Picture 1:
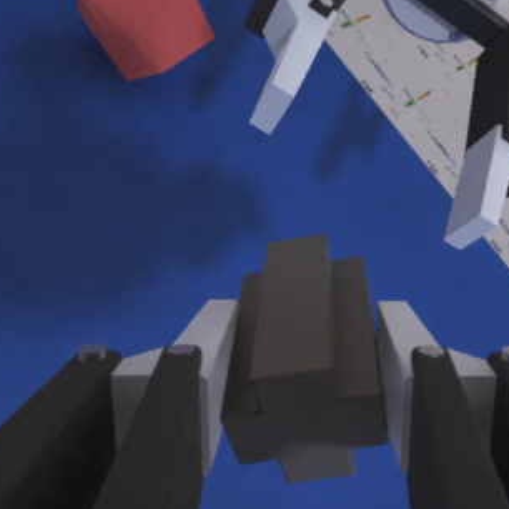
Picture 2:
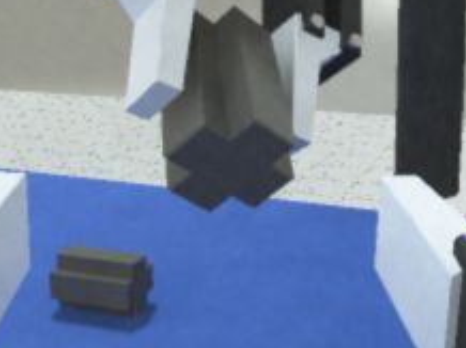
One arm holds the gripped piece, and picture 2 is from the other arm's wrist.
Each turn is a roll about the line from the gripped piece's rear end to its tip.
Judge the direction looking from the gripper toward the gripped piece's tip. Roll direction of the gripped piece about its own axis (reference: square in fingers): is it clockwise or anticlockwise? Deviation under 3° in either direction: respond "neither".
Anticlockwise
